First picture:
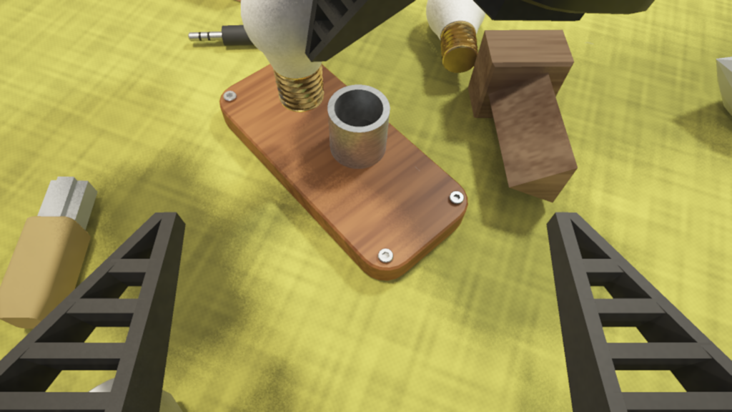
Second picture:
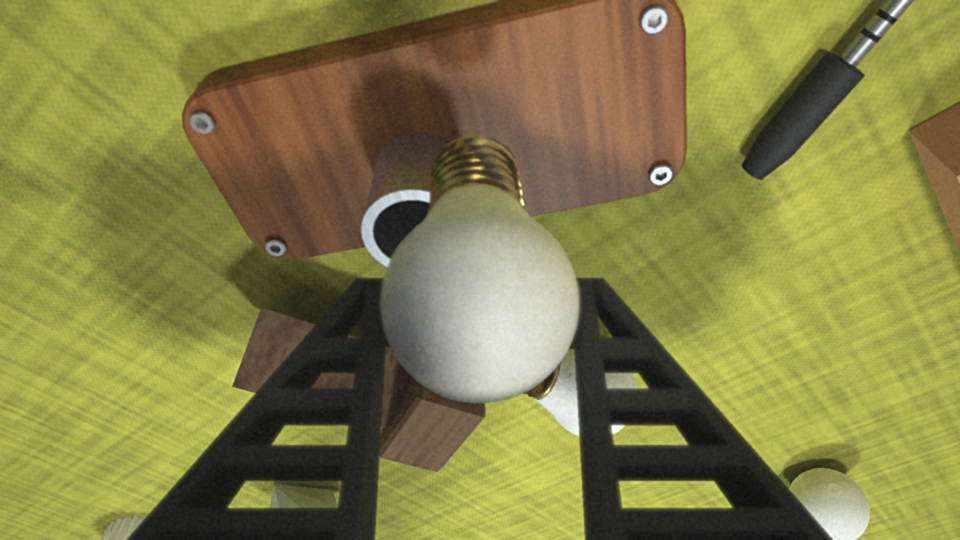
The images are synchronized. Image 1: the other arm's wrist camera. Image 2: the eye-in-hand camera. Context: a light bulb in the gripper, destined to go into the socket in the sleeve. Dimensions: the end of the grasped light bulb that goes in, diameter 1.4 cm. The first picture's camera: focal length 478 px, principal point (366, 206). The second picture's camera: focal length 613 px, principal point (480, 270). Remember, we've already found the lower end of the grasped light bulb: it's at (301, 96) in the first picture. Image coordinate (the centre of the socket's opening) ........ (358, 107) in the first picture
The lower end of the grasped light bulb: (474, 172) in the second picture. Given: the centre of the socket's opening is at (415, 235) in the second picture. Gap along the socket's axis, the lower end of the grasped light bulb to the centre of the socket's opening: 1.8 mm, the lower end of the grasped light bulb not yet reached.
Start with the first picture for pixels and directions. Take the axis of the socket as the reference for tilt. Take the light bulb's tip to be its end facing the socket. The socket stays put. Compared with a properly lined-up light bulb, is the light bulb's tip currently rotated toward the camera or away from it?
The tip is rotated 2° toward the camera.
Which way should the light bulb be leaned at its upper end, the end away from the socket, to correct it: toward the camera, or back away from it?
Toward the camera
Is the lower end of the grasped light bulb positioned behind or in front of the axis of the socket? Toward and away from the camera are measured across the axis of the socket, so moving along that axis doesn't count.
behind
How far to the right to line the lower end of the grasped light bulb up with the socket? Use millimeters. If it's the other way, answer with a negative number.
17.2
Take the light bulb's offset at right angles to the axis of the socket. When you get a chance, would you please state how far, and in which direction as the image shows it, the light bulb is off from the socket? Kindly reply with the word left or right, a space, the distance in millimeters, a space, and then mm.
left 17.2 mm
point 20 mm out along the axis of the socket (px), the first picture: (359, 57)
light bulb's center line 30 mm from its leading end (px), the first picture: (289, 10)
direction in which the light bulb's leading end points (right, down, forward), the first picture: [-0.02, 0.52, 0.85]
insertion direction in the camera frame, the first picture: [-0.03, 0.50, 0.86]
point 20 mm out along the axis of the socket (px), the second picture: (405, 317)
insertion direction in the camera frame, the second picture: [0.00, -0.67, 0.75]
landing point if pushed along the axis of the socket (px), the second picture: (474, 166)
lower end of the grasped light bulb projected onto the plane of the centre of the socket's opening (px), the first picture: (302, 100)
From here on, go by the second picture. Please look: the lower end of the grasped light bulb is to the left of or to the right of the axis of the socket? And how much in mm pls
right, 9.0 mm
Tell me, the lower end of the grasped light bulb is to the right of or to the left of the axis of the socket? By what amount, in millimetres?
right, 9.0 mm
